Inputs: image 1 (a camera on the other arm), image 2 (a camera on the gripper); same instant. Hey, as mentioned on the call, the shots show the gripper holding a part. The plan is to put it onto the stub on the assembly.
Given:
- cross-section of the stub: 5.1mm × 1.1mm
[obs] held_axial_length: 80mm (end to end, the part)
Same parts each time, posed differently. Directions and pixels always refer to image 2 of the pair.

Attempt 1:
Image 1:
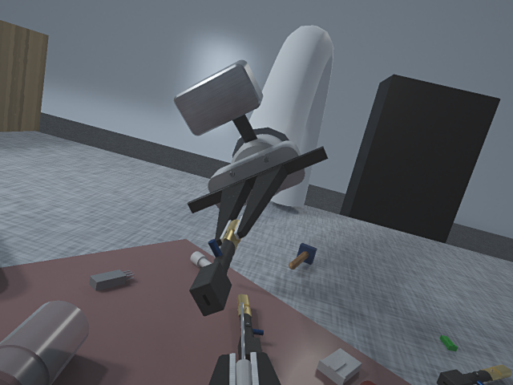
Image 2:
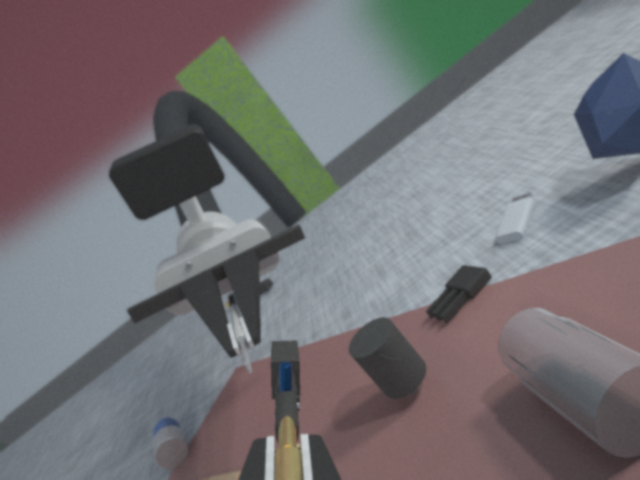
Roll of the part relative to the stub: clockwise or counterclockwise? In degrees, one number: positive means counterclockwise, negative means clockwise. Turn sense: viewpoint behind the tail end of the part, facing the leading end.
-24
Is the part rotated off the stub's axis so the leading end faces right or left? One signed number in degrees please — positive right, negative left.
9
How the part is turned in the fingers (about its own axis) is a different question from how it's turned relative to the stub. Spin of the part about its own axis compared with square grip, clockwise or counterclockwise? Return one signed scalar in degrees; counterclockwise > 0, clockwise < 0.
0

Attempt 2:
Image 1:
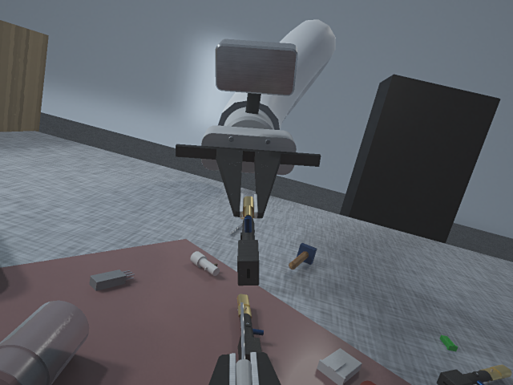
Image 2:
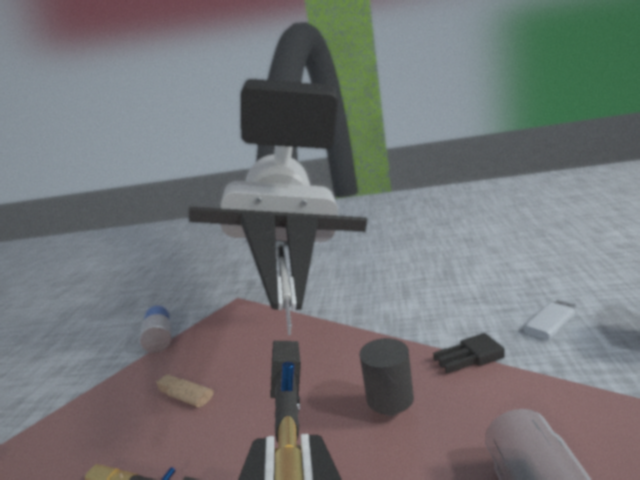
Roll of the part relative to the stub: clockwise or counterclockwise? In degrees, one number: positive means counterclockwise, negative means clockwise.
0
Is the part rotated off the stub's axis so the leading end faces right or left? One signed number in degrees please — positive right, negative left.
1
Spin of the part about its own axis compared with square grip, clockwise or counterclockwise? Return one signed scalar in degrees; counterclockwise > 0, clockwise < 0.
-5

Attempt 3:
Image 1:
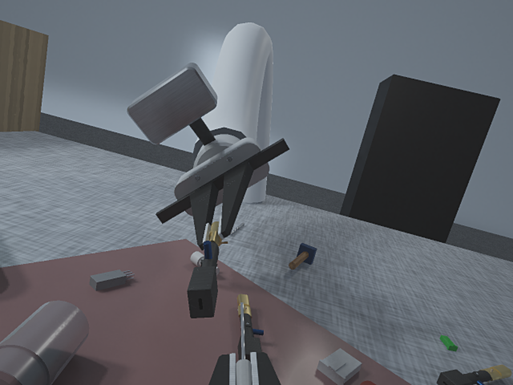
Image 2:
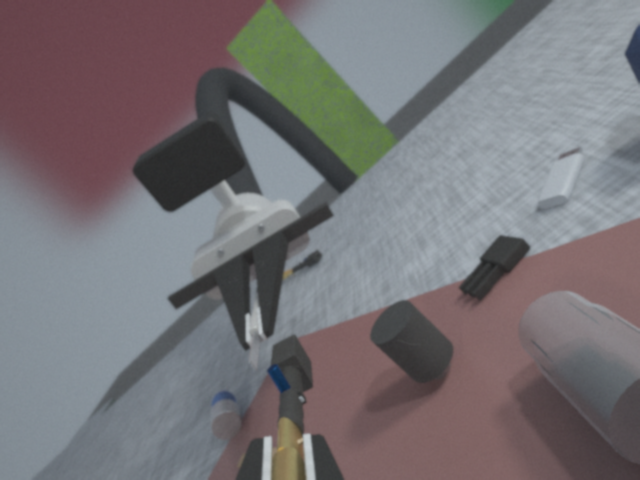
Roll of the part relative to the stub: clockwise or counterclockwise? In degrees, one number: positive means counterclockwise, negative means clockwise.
-2
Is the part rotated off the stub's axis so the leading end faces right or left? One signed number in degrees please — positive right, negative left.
2
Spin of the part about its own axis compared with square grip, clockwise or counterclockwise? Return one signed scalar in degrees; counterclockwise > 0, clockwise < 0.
27
